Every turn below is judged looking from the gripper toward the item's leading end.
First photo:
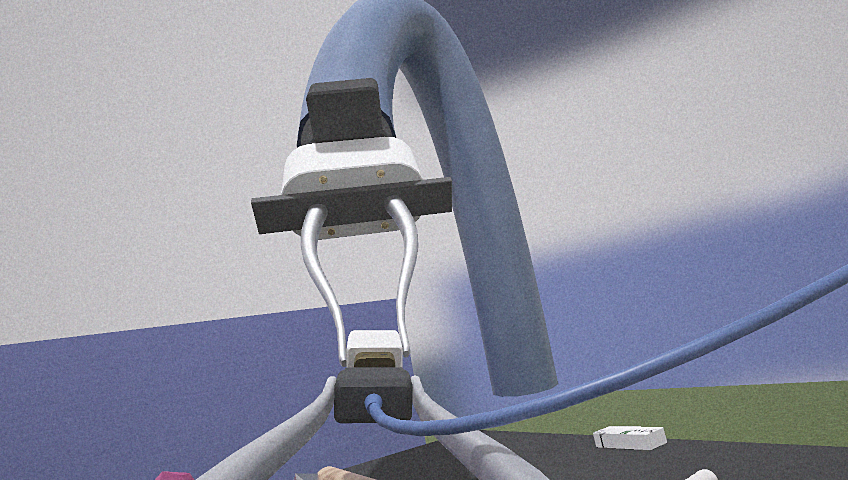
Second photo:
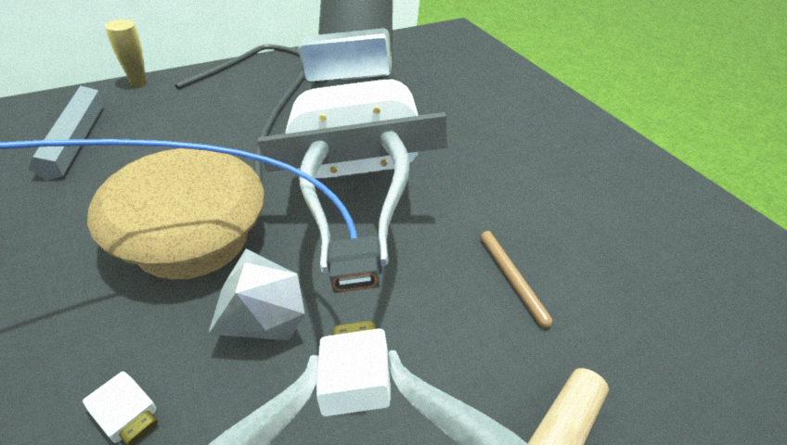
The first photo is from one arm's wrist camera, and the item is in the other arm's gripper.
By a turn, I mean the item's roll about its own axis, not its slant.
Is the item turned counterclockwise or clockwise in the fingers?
counterclockwise
